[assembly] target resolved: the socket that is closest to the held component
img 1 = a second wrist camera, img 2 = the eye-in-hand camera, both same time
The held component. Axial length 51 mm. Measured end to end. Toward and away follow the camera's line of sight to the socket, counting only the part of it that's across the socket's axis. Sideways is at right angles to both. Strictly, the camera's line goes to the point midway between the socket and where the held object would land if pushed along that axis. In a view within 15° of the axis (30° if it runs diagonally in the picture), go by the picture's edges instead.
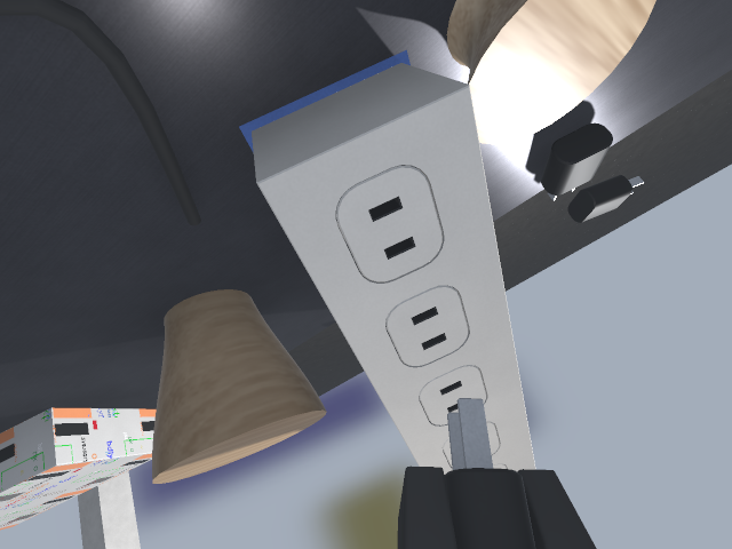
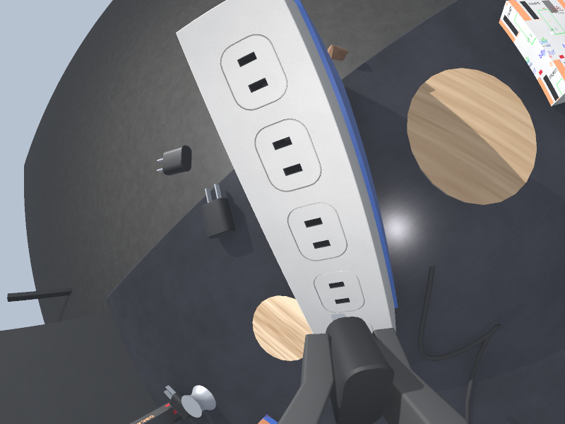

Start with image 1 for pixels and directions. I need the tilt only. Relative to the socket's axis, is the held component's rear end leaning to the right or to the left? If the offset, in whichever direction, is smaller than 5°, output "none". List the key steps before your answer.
Tip at [463, 406]
20 mm back along its center line: [474, 489]
If it were straight, that would be at [503, 476]
The difference has a component of 33.1 px to the left
At about 4.23 px/mm, that's 33.1 / 4.23 = 7.8 mm
Its rear end leans asin(7.8 / 20) = 23° that way, so its tip points to the right
Final answer: Left
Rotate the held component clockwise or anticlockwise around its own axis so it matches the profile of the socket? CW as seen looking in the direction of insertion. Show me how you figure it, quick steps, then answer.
Across its tip, its midline runs from [452, 405] to [475, 406]
Matched to the socket, that would run from [452, 407] to [475, 405]
So it's rolled about 20° clockwise
Final answer: Anticlockwise
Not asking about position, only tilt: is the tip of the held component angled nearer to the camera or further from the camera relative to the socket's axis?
Nearer
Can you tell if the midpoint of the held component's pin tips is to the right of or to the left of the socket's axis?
Left
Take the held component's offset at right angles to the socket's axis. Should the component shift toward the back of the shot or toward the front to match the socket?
Toward the front
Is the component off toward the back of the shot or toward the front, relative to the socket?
Toward the back
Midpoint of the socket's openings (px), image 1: [429, 329]
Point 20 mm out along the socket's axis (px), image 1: [457, 375]
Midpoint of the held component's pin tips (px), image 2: [336, 326]
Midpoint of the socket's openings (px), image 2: [339, 293]
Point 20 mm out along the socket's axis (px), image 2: [335, 319]
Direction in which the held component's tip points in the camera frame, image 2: [0.00, -0.10, 0.99]
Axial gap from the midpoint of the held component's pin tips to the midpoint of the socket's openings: 27.4 mm
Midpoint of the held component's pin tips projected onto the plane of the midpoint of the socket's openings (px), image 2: [342, 288]
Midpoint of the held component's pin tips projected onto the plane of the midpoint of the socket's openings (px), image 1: [425, 338]
